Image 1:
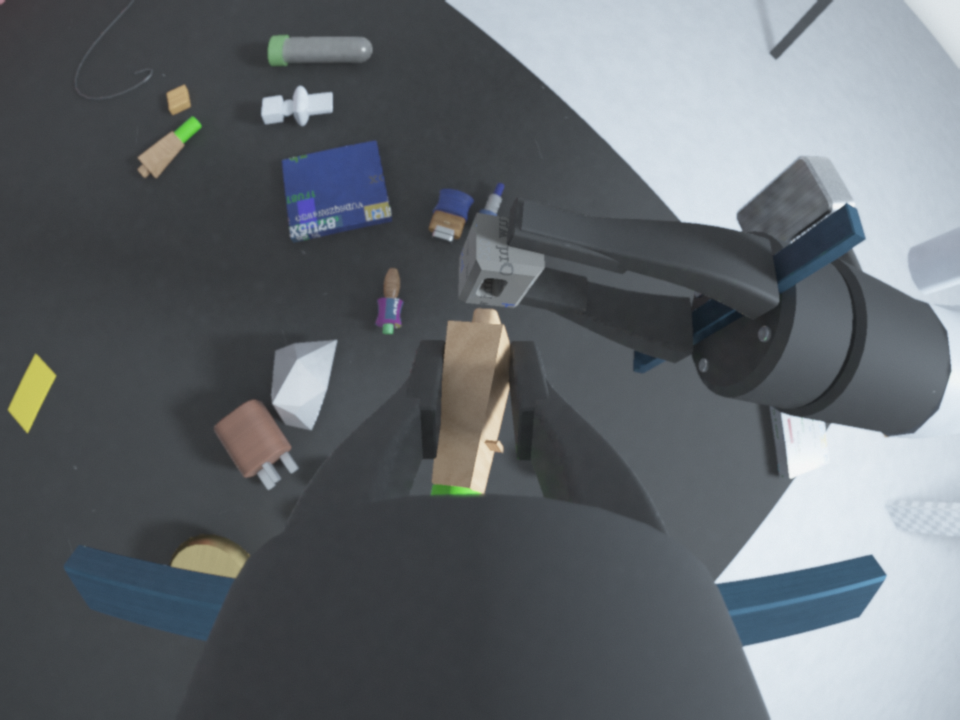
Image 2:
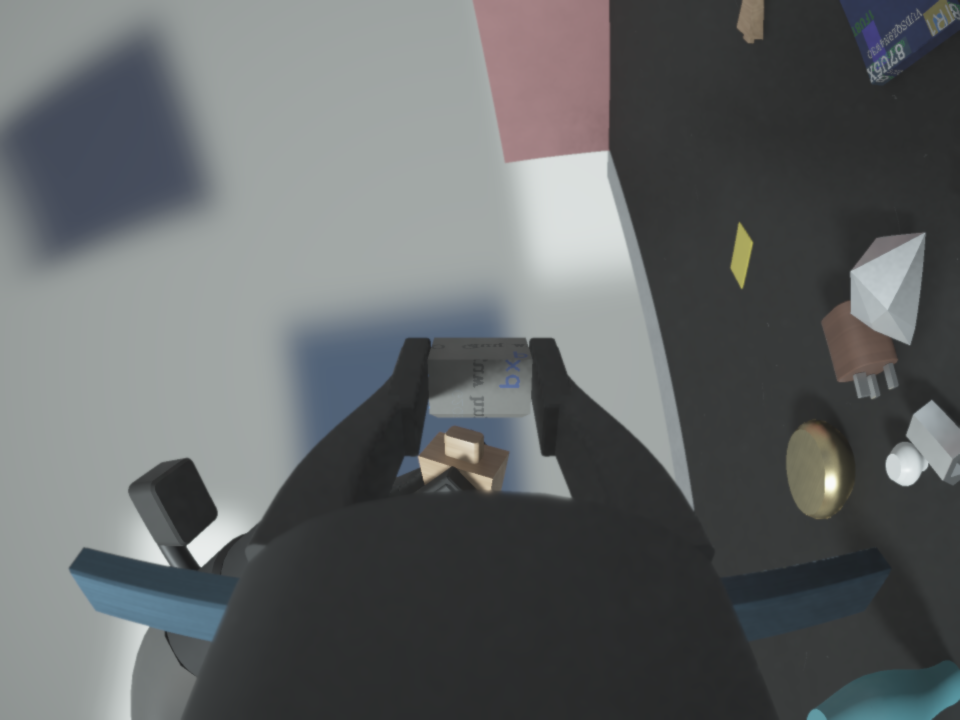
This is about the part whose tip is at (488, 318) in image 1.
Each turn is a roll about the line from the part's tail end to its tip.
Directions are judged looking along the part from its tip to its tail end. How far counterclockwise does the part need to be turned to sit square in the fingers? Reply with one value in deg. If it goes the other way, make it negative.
+10.9
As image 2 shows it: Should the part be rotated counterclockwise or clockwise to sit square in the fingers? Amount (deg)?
10.9° counterclockwise
